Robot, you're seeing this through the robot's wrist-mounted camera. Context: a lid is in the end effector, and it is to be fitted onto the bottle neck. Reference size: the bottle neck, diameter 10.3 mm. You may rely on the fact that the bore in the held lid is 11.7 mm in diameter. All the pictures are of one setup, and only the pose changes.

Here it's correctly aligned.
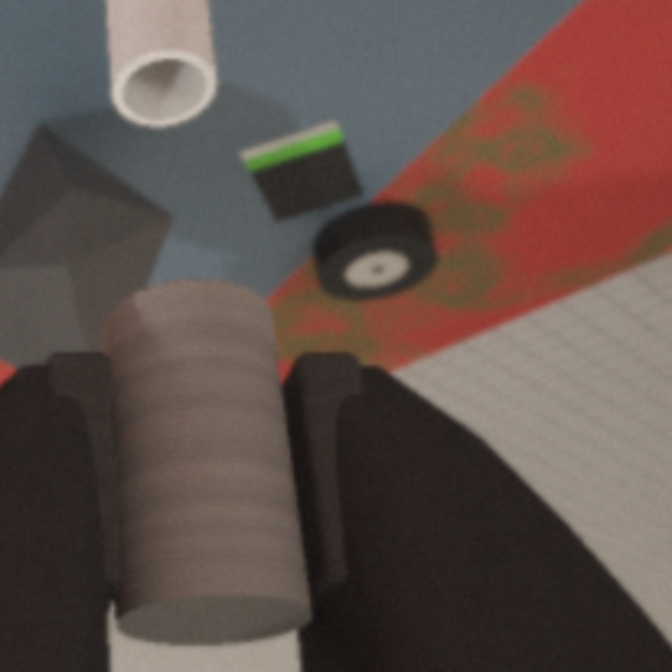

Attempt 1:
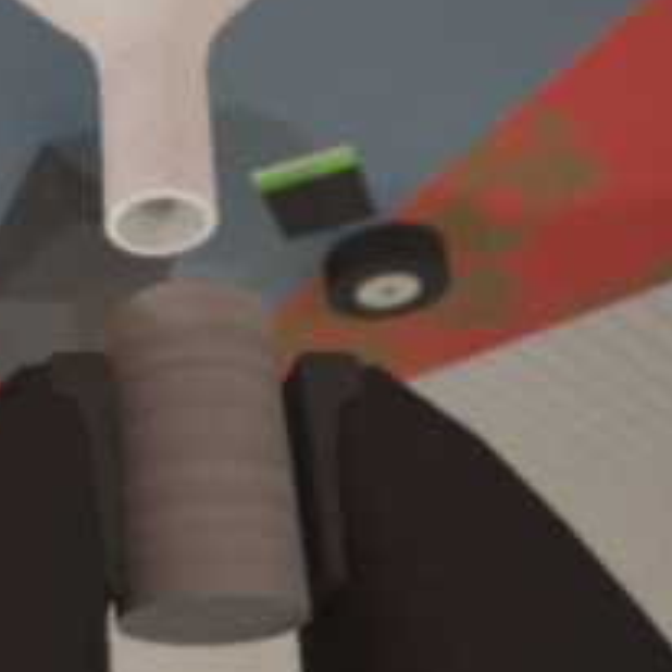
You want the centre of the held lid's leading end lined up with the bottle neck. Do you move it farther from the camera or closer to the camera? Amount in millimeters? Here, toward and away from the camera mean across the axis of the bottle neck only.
0 mm
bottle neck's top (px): [161, 225]

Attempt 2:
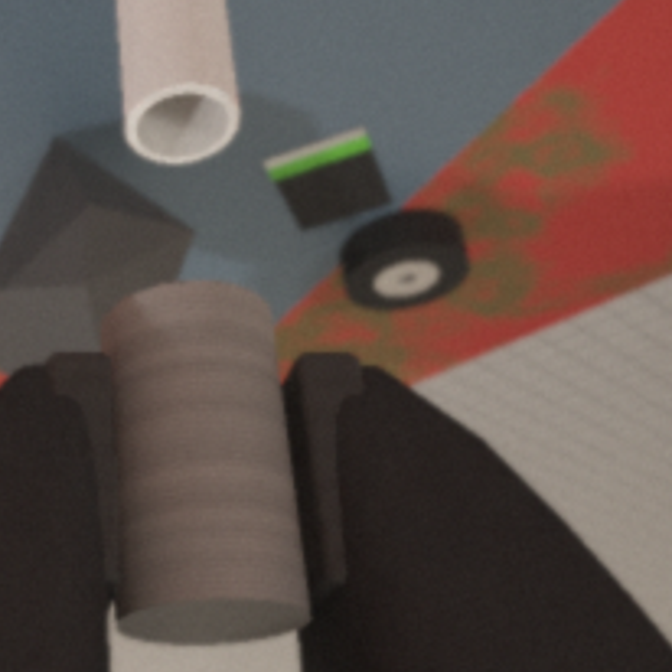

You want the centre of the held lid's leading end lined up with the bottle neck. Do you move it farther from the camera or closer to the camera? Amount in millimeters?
closer, 5 mm
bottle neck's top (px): [182, 126]

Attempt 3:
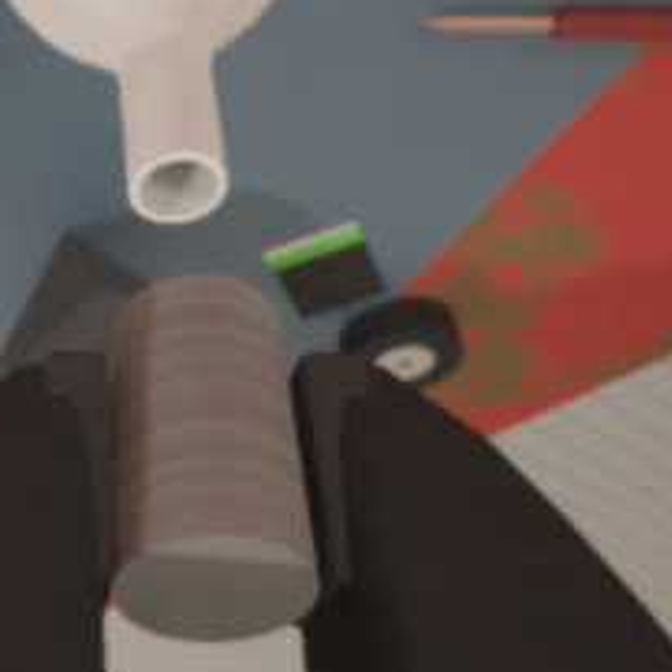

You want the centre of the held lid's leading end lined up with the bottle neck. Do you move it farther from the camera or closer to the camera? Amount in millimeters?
farther, 5 mm
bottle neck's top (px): [178, 189]

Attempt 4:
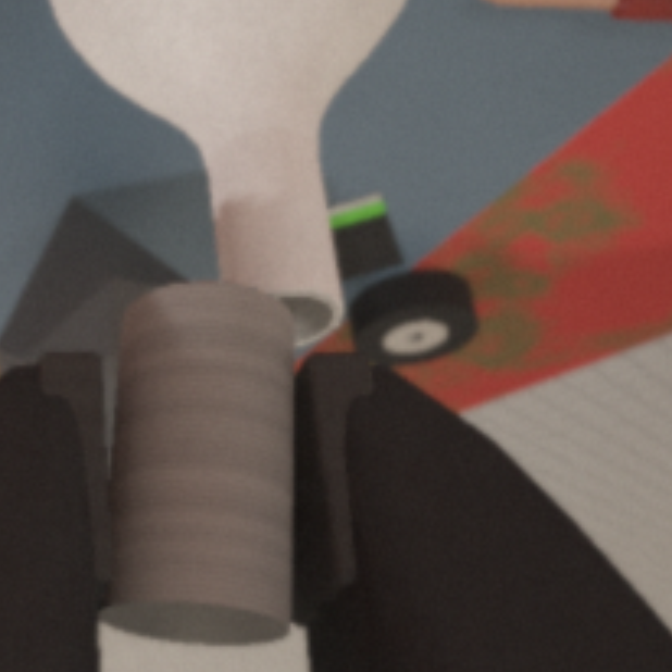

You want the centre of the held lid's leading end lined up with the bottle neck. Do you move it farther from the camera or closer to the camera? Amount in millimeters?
farther, 3 mm
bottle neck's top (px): [284, 321]

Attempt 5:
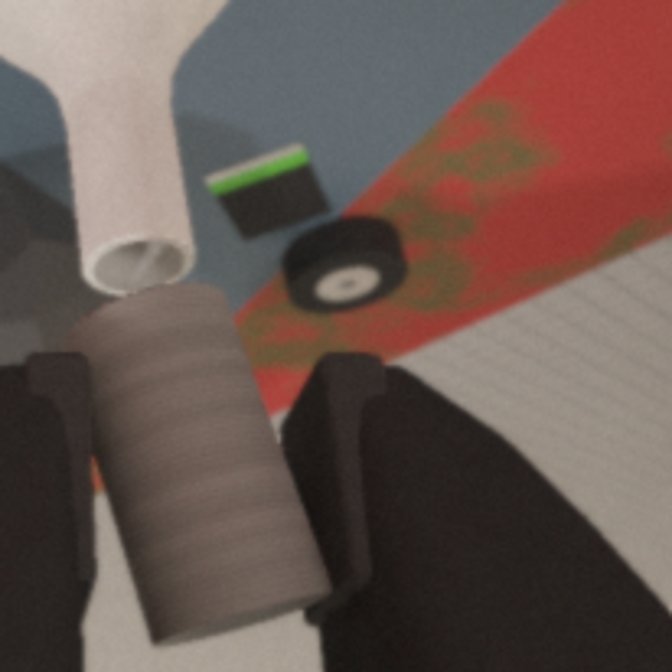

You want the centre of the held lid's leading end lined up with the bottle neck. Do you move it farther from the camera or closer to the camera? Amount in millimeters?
farther, 2 mm
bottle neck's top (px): [139, 267]

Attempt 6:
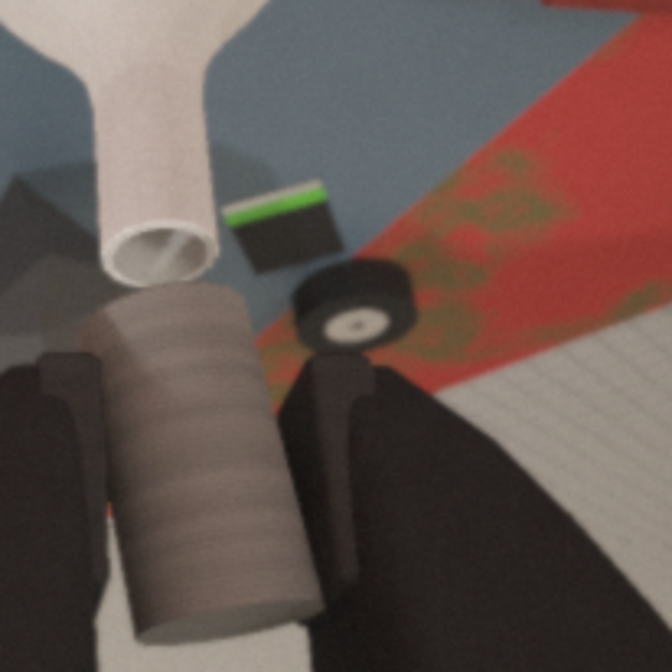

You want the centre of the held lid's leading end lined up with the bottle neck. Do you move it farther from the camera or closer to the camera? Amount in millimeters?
closer, 2 mm
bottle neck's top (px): [159, 257]

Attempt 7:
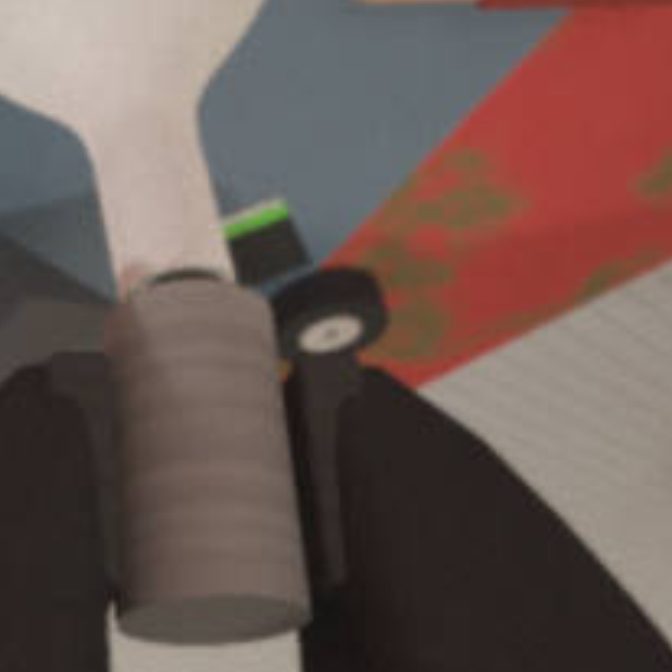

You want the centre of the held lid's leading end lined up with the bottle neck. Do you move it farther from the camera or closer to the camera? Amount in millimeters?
0 mm
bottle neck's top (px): [178, 297]
